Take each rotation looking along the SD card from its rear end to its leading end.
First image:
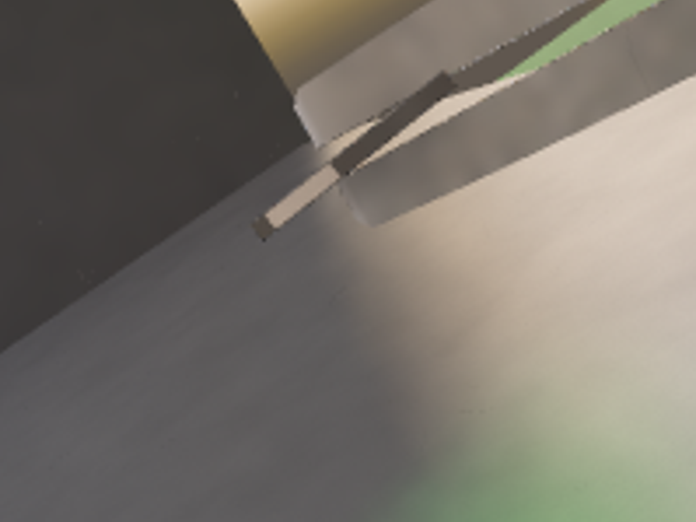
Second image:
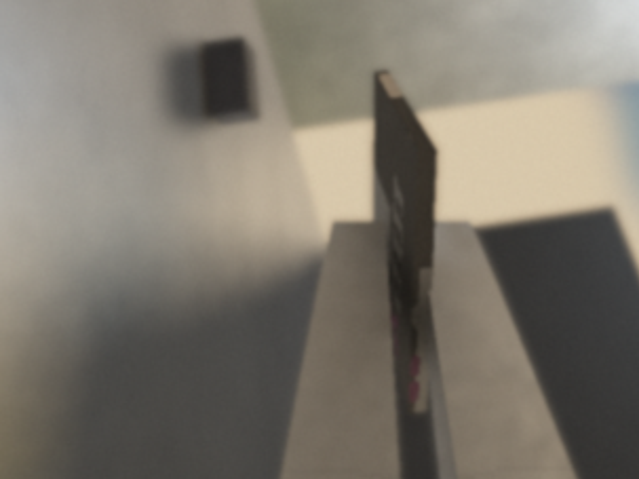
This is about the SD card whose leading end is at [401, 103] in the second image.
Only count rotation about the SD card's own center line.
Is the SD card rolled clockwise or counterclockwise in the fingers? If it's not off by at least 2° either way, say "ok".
clockwise
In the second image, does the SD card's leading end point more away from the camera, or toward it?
toward
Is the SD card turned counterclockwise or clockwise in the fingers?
clockwise
